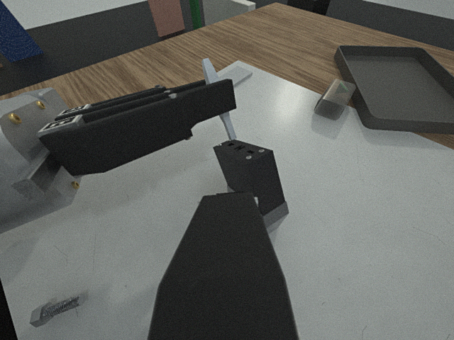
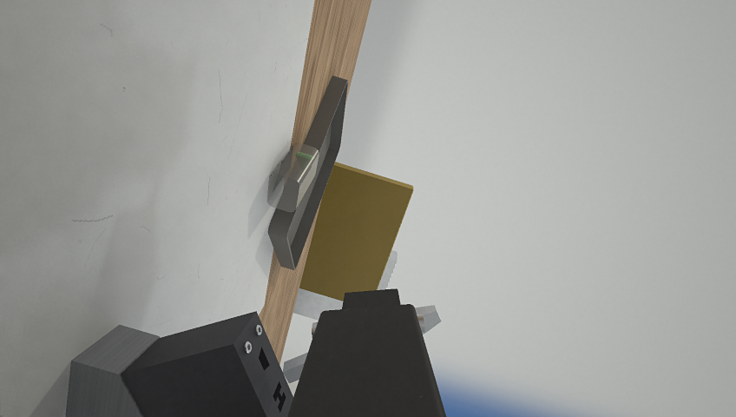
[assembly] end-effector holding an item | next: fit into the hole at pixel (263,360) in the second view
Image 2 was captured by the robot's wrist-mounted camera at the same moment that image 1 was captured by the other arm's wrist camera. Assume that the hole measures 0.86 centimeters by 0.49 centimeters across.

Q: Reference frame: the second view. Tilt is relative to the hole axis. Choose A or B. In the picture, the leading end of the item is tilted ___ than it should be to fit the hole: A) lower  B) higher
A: A
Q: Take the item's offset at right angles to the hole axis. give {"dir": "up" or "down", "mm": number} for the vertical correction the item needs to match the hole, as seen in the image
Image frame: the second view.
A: {"dir": "up", "mm": 6.9}
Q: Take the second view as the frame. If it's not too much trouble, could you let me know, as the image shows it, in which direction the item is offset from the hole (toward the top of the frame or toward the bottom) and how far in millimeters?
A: Toward the bottom of the frame, 6.9 mm
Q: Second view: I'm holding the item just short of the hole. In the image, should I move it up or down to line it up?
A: up
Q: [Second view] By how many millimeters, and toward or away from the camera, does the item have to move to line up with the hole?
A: 4.8 mm toward the camera.
